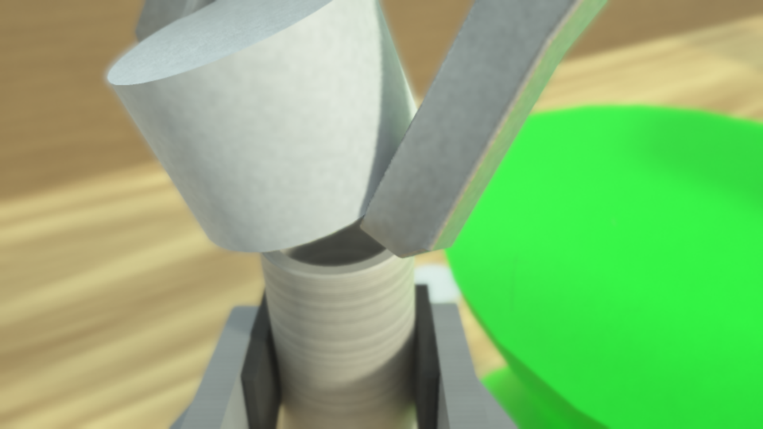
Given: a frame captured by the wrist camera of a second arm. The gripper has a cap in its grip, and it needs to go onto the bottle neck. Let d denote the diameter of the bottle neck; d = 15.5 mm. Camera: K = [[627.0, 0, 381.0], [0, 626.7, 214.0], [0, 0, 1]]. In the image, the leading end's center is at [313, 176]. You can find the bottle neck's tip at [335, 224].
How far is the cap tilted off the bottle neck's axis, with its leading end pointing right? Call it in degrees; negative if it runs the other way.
18

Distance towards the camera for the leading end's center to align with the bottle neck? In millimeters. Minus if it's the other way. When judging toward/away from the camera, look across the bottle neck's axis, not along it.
-2

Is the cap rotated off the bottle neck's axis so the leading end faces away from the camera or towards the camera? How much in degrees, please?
4° towards
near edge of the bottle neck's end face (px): [341, 276]
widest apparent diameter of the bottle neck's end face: 159 px
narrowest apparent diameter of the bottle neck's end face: 94 px
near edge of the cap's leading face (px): [314, 242]
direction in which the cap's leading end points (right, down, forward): [0.34, 0.78, 0.52]
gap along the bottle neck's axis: 7 mm
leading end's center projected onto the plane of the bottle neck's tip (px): [319, 235]
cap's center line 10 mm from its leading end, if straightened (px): [303, 70]
